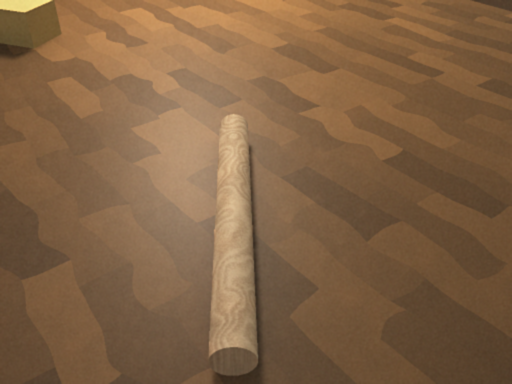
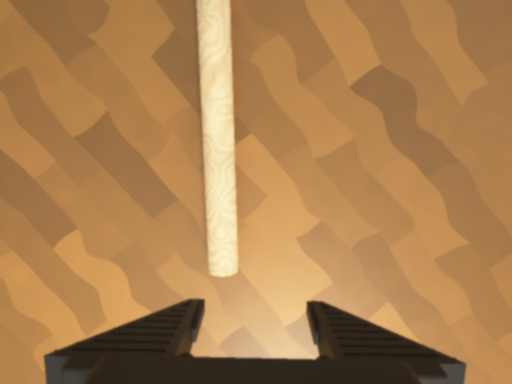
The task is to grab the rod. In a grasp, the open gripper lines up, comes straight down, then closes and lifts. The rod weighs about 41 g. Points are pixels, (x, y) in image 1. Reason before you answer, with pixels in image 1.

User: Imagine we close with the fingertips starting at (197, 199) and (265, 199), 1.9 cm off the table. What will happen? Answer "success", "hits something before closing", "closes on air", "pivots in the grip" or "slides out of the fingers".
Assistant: Way in: clear.
The fingers overlap it by 0.2 cm from their tips.
They meet a corner or a slope.
That's too steep for friction to hold.
Answer: slides out of the fingers
